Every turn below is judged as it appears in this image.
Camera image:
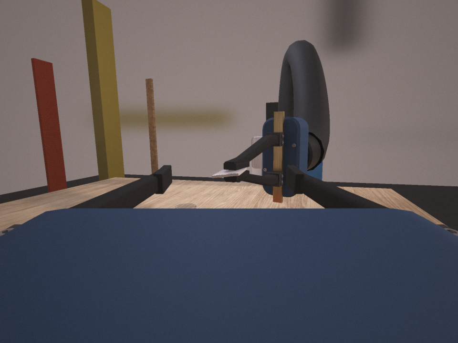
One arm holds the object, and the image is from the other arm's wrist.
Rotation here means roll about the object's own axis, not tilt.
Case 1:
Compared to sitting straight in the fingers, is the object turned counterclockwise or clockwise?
Counterclockwise
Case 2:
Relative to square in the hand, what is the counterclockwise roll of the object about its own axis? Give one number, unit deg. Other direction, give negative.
7
